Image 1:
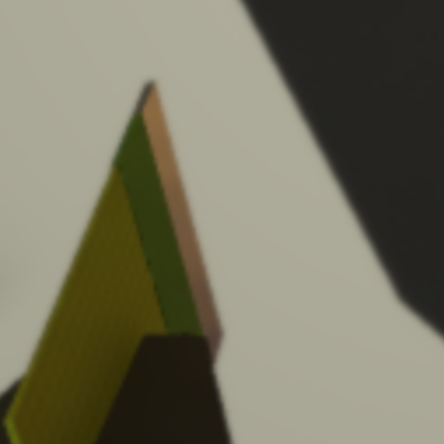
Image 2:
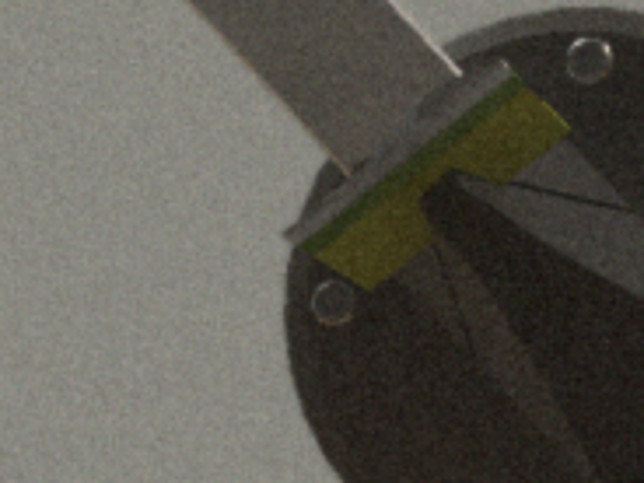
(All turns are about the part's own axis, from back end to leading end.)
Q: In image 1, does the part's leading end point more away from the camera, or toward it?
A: Away
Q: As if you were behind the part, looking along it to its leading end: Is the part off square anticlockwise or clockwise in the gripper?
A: Anticlockwise
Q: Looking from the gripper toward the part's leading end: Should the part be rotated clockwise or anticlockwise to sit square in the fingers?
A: Clockwise
